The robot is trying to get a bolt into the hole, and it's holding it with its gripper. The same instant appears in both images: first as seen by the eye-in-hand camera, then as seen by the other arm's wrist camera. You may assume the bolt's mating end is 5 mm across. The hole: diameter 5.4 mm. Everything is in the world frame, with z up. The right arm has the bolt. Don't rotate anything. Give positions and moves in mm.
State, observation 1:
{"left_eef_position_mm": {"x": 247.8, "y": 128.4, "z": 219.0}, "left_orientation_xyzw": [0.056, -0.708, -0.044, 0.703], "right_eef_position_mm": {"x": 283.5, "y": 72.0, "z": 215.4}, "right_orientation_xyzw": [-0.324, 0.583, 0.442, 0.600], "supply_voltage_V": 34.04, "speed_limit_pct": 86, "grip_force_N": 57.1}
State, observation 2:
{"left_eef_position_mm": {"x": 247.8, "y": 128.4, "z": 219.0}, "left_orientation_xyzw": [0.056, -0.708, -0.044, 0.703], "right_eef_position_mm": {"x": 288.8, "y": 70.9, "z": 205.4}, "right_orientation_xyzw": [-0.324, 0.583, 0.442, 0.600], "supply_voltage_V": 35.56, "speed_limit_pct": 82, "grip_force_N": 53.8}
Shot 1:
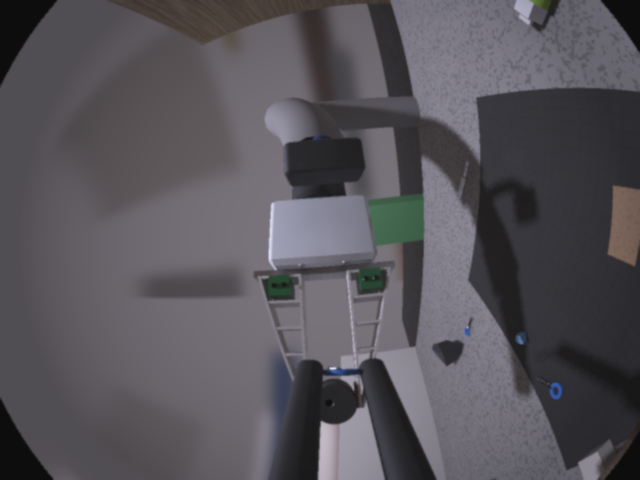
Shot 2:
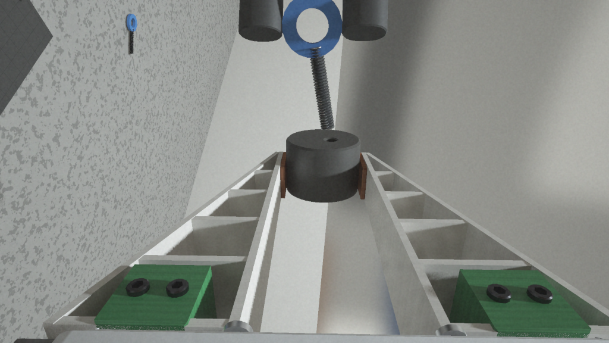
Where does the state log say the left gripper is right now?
{"x": 247.8, "y": 128.4, "z": 219.0}
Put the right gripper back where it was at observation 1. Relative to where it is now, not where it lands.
{"x": -5.3, "y": 1.1, "z": 10.0}
